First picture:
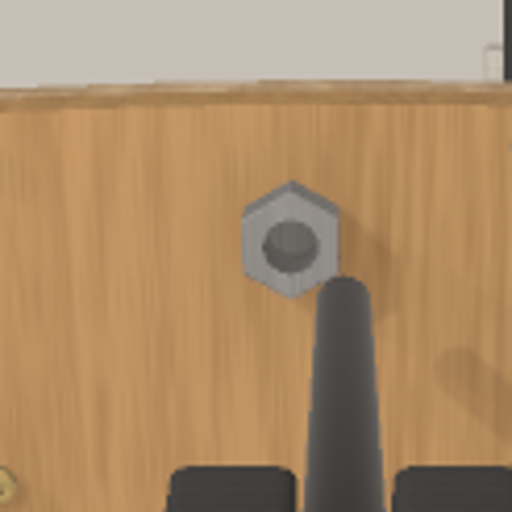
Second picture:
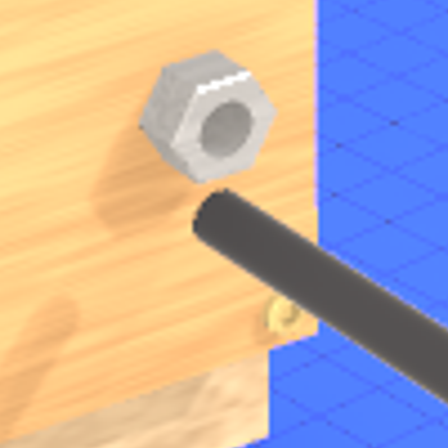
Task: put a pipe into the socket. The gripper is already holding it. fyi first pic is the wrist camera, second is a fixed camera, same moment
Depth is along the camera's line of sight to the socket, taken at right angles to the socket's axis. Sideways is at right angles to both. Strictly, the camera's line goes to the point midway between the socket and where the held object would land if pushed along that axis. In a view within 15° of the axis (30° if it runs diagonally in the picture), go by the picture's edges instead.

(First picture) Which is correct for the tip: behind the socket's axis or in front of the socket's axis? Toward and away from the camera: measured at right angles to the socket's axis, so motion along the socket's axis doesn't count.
behind
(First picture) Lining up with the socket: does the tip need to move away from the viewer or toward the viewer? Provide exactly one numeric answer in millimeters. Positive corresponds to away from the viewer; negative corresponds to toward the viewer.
-5.3
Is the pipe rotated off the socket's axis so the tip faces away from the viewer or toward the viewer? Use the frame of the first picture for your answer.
away
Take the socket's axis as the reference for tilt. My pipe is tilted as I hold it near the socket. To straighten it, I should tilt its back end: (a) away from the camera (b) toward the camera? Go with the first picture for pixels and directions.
a
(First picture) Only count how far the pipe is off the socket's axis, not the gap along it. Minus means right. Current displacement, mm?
-7.6 mm
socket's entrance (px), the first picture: (290, 247)
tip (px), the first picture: (343, 302)
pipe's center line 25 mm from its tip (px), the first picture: (343, 357)
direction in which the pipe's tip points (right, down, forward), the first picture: [0.00, -0.41, 0.91]
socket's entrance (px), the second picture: (226, 129)
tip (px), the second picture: (217, 217)
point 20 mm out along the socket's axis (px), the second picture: (322, 195)
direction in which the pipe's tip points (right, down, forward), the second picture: [-0.45, -0.37, 0.82]
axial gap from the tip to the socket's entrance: 6.7 mm
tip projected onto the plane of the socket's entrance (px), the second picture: (186, 194)
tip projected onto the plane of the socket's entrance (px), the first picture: (343, 287)
